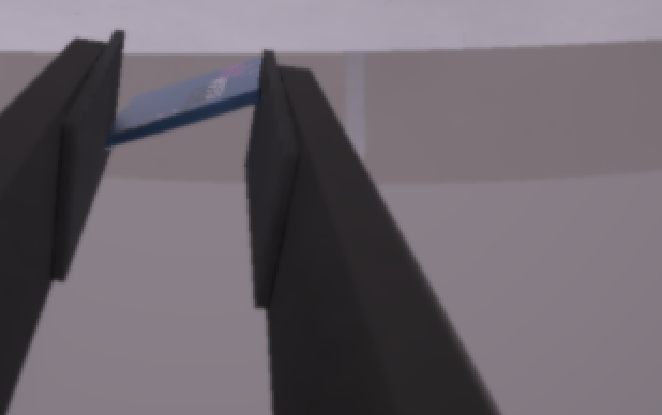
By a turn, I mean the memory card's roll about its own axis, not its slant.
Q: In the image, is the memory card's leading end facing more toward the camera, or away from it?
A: Away
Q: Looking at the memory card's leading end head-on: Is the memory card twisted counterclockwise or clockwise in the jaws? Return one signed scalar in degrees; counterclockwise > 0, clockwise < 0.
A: -26
